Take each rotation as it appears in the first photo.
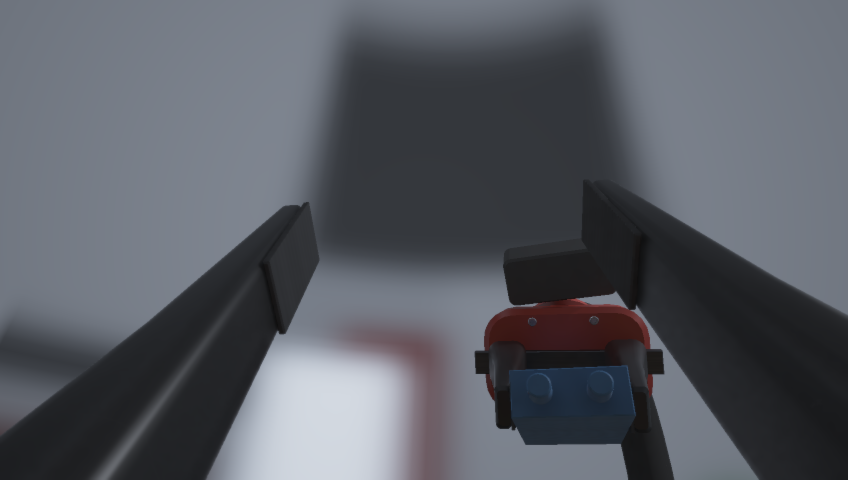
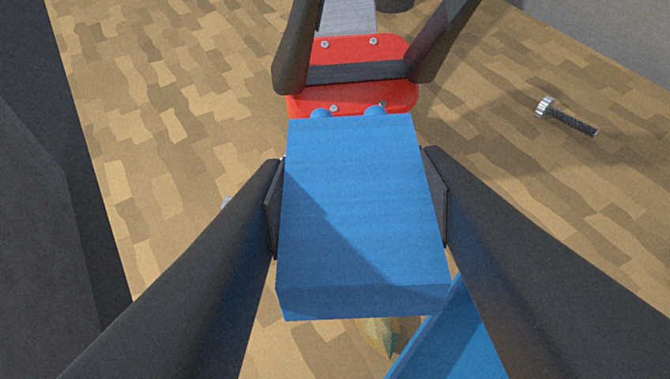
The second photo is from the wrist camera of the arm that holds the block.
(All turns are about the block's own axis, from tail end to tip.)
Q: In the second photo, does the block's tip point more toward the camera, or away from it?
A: away
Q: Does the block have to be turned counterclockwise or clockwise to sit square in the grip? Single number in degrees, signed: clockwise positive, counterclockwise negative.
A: 2
